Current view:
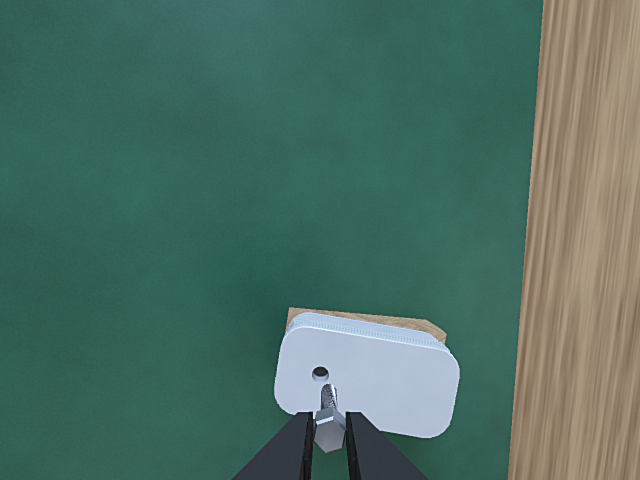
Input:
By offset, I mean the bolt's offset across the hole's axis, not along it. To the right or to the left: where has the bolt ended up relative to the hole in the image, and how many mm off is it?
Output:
To the right, 4 mm

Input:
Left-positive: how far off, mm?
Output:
-4 mm

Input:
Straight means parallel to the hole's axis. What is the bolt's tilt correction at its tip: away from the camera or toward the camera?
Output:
The tip needs 6° toward the camera.

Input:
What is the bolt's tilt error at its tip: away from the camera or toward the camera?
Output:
The tip is off by 6° away from the camera.
